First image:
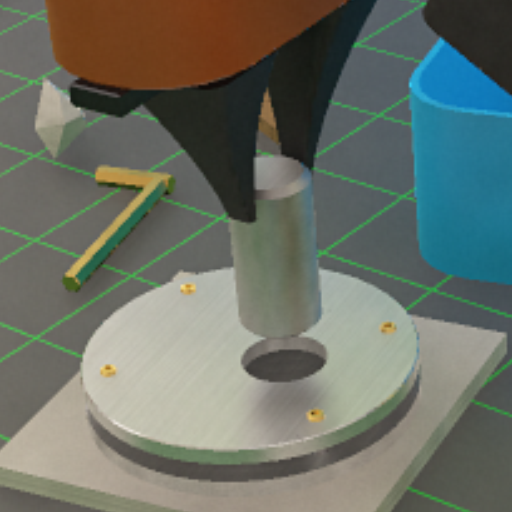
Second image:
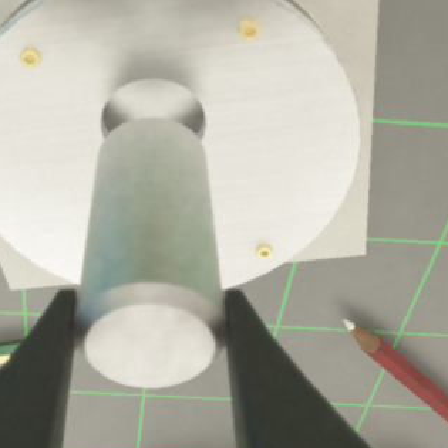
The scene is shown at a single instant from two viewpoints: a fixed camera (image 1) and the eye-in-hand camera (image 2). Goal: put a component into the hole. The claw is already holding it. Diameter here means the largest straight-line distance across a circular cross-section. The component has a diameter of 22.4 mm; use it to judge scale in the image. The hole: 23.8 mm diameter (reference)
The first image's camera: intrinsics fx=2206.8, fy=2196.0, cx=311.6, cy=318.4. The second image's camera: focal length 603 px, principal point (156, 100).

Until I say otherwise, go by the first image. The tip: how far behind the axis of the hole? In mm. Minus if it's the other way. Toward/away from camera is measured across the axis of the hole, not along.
0.2
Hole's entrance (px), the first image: (284, 358)
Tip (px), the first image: (281, 320)
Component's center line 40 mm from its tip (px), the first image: (269, 191)
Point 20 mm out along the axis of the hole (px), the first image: (278, 295)
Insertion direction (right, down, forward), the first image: [0.07, 0.85, 0.53]
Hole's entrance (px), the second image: (153, 125)
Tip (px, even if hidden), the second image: (152, 157)
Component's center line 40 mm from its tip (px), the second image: (150, 316)
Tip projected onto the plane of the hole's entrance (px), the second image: (152, 125)
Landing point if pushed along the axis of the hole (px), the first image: (284, 357)
